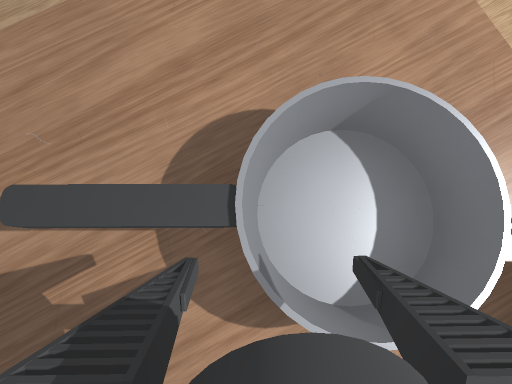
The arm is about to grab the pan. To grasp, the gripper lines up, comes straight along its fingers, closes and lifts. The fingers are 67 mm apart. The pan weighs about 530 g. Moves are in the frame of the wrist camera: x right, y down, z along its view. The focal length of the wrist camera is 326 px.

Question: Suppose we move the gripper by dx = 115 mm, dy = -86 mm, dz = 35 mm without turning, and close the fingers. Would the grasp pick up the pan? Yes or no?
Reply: No

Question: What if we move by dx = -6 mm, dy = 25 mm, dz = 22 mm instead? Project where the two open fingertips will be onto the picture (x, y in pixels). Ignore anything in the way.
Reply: (193, 306) and (327, 304)

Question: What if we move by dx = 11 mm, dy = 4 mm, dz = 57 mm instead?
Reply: (233, 250) and (342, 249)

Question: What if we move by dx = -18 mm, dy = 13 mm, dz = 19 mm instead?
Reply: (167, 283) and (303, 281)

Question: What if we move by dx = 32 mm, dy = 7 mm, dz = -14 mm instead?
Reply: (273, 291) and (444, 289)

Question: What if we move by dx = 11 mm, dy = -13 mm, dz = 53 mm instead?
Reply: (231, 222) and (344, 221)

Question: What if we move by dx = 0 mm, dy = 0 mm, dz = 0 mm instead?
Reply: (197, 264) and (351, 263)
